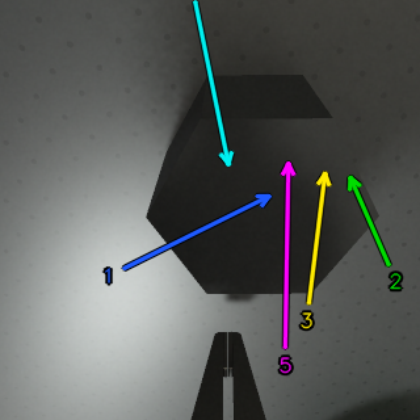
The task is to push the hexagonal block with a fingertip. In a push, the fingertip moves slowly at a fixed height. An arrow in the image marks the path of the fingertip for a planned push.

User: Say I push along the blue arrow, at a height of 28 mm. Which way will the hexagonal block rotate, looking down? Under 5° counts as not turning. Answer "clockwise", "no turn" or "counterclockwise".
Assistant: no turn
